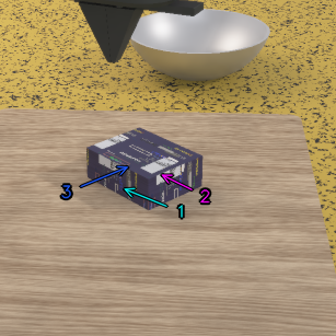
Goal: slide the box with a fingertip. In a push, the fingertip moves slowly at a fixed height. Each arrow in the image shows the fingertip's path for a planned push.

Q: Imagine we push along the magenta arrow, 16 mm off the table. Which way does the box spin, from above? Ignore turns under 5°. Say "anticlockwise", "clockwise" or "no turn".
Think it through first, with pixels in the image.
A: The push goes from (191, 189) to (162, 175).
In the image, it goes mostly left.
The center of mass is at (143, 166).
The push's line passes through the center of mass.
Pushing left, through the center of mass, slides it with almost no turn.
Answer: no turn
